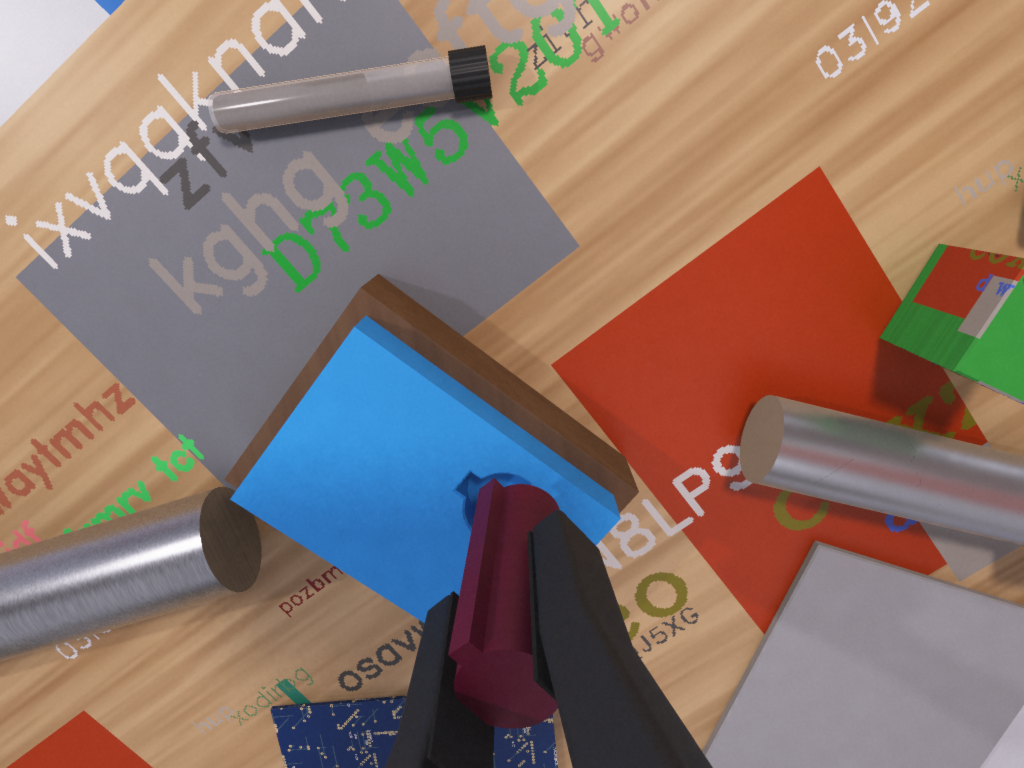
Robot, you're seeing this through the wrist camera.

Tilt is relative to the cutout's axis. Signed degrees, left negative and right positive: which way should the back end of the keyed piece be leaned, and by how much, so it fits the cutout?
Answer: +3°
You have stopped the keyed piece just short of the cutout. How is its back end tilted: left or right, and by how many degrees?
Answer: Left, 3°
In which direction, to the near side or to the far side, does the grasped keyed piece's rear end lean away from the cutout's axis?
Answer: far side
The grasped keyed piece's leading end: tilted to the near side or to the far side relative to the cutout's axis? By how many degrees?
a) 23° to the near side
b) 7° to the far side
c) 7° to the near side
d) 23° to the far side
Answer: c
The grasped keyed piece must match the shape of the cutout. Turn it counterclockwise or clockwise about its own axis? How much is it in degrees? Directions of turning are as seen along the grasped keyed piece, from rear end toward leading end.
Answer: counterclockwise, 10°
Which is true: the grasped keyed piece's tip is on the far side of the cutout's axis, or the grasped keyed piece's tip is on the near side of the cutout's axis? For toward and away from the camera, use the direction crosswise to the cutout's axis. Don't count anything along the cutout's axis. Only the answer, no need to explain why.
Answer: near side
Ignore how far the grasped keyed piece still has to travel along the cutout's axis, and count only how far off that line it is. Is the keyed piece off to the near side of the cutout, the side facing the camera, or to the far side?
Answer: near
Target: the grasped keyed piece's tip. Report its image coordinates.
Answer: (521, 517)
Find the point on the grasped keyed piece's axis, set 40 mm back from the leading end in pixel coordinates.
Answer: (510, 663)
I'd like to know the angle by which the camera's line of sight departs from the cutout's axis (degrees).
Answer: 28°
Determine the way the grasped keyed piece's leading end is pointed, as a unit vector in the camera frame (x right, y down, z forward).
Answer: [0.06, -0.41, 0.91]
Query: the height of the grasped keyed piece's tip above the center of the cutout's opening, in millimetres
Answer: 14.1 mm
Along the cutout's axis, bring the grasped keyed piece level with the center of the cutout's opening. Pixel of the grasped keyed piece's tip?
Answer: (521, 487)
